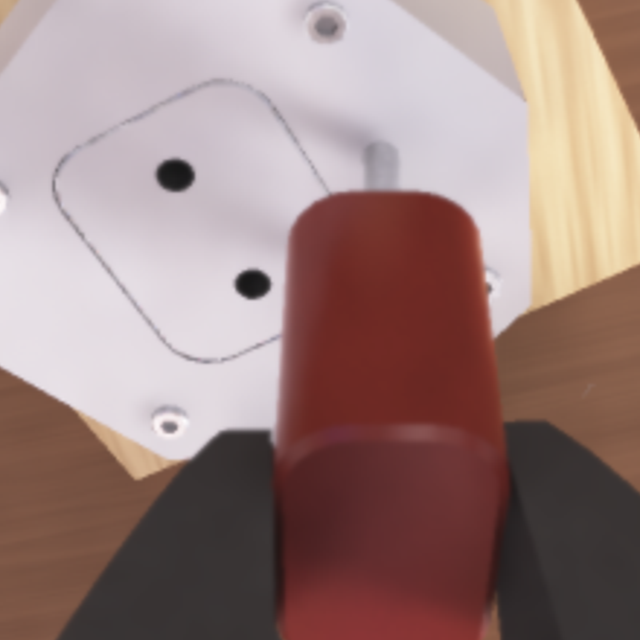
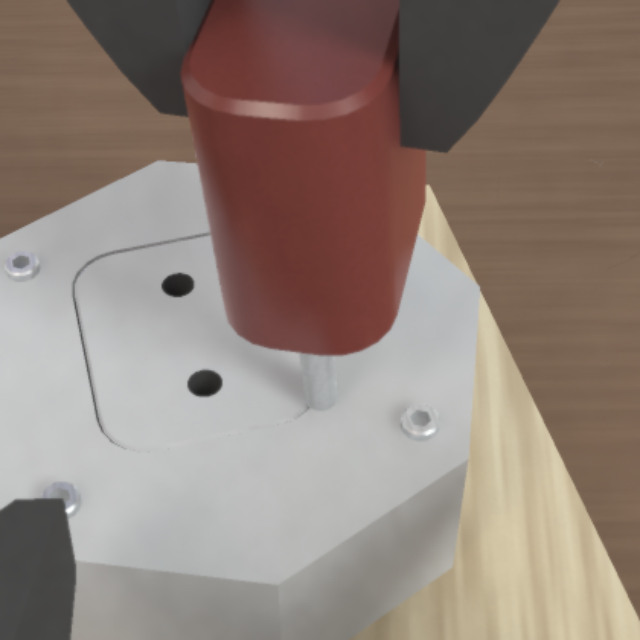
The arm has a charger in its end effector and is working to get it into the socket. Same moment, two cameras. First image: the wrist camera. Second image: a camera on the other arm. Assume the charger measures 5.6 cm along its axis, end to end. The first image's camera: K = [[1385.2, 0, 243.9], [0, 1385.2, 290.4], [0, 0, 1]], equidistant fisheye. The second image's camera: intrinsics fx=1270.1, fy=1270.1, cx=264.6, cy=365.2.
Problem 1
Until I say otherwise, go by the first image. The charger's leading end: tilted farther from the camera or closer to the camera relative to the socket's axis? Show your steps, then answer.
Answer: If it were straight, the charger would be seen about 34° from end-on
It's seen about 35° from end-on
Its back end leans 35 - 34 = 1° farther from the camera, so its leading end points closer to the camera
=> Closer

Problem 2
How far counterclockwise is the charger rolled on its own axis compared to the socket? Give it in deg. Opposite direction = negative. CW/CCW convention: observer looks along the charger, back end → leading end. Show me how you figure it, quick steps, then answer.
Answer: Across its leading end, its midline runs from (362, 218) to (396, 218)
Matched to the socket, that would run from (364, 225) to (394, 212)
So it's rolled about 28° clockwise
=> -28

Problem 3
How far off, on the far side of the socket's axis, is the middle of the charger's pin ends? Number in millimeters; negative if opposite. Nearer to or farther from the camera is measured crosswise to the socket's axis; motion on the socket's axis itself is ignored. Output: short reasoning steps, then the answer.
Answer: The first image: leading end at (379, 218), socket at (215, 231)
The second image: leading end at (336, 345), socket at (191, 332)
Let g be the gap along the axis, d the offset away from the first image's camera, and s the offset to the right in the first image
s ≈ 20.6 mm
In the first image it looks -2.4 mm out along the axis: 0.56 g + 0.82 d - 0.09 s = -2.4
In the second image it looks -4.3 mm out along the axis: 0.66 g - 0.7 d - 0.26 s = -4.3
Solving: g = 0.5 mm, d = -1.0 mm
=> -1.0
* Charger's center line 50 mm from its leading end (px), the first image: (386, 517)
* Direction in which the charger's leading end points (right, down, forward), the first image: [0.06, -0.62, 0.78]
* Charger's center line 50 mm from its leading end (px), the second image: (311, 48)
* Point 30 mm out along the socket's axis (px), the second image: (171, 170)
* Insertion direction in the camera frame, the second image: [0.04, 0.64, 0.77]
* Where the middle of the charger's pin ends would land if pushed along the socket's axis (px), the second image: (336, 348)
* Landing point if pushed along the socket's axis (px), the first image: (379, 216)

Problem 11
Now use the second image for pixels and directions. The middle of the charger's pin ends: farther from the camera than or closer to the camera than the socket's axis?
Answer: Closer

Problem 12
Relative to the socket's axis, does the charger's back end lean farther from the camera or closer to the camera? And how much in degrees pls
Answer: Closer, 1 deg

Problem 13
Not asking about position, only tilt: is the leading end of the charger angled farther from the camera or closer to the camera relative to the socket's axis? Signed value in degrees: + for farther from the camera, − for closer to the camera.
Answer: +1
